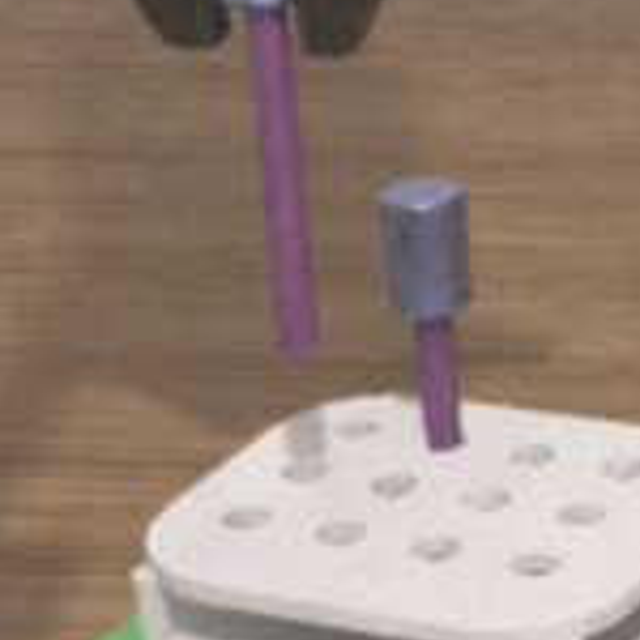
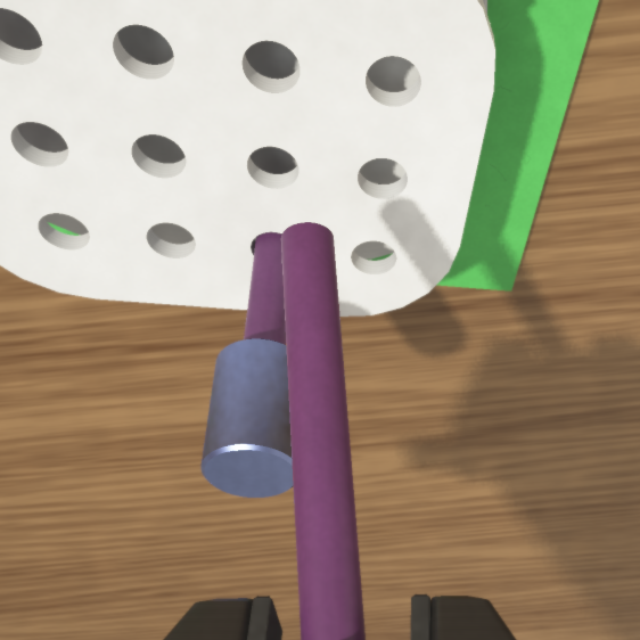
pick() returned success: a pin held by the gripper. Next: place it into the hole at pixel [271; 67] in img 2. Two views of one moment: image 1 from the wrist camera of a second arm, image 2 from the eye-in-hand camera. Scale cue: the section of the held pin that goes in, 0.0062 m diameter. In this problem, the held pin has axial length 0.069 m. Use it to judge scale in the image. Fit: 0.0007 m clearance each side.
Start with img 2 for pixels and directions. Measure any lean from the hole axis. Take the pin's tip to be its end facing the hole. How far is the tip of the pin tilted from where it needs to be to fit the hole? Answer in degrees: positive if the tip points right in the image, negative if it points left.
-7°
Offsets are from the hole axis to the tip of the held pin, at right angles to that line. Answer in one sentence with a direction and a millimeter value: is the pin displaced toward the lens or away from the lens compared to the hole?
It is displaced 3 mm away from the lens.
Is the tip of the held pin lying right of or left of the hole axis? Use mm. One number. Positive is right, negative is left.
6
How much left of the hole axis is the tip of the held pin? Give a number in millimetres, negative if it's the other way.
-6
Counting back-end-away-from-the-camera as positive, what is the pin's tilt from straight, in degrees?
10 degrees
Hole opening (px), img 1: (340, 532)
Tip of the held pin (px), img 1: (299, 347)
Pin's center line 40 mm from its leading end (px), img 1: (273, 77)
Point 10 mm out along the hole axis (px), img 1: (334, 472)
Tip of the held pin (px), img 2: (307, 238)
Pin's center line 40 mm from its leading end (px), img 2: (328, 566)
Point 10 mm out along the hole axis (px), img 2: (265, 113)
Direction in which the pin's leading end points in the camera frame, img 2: [-0.12, -0.91, 0.39]
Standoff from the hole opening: 28 mm
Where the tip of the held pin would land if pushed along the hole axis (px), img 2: (317, 98)
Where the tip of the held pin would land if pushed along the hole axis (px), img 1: (318, 514)
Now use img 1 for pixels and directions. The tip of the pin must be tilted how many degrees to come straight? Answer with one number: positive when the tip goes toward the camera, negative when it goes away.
-12°
